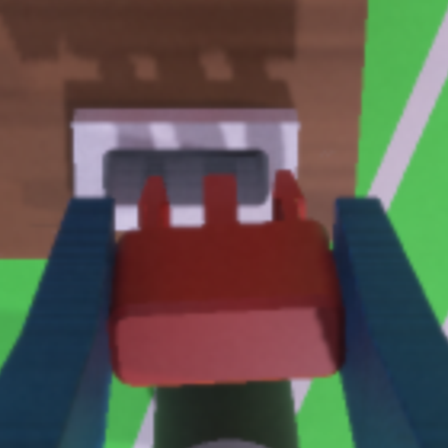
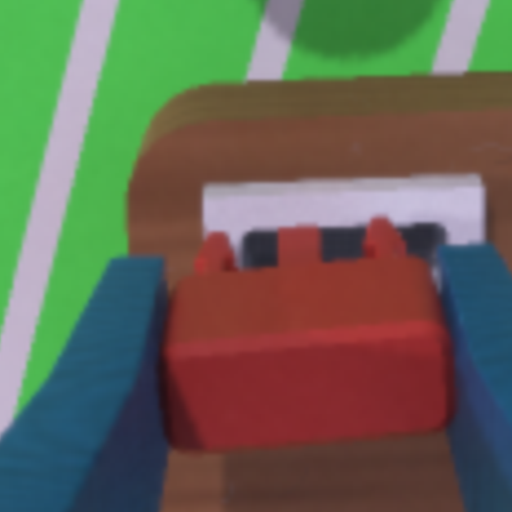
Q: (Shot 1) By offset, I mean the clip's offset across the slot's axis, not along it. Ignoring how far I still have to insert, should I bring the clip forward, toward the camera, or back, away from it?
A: I should bring it forward.

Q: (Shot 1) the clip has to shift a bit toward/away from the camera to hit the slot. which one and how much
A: toward, 1.9 mm

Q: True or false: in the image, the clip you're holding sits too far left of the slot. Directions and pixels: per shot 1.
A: False

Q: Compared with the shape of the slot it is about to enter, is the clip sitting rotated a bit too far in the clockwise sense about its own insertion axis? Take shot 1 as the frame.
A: No

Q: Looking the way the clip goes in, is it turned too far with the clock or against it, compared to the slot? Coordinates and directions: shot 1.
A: Against it

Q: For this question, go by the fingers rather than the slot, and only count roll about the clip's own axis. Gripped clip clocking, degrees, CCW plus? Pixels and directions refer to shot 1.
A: +3°
